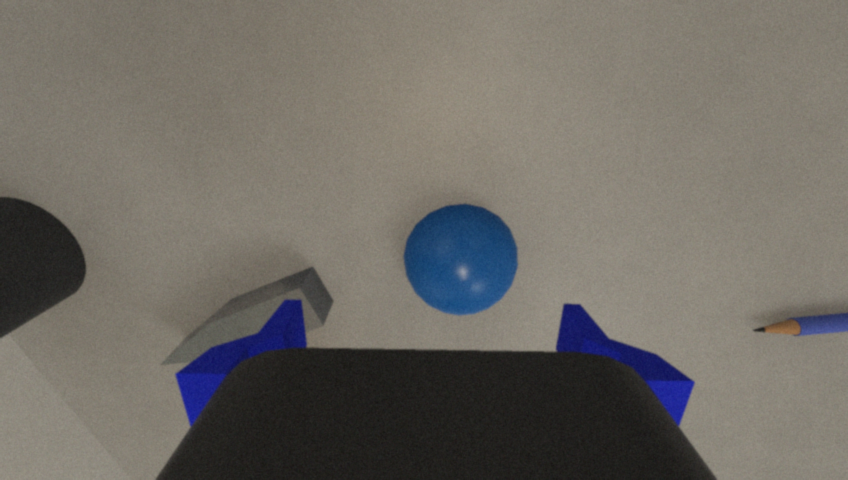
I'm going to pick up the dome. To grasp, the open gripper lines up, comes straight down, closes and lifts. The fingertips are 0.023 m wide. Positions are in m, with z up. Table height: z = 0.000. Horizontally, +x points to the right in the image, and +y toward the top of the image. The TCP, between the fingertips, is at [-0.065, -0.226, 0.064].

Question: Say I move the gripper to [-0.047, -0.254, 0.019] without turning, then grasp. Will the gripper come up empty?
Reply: Yes

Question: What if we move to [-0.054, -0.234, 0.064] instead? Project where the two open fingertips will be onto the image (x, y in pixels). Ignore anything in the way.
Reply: [330, 338] and [581, 342]

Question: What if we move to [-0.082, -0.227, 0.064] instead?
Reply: [261, 325] and [516, 328]

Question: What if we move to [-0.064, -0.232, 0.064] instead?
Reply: [307, 335] and [558, 339]

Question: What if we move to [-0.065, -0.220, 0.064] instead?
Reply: [302, 310] and [561, 314]
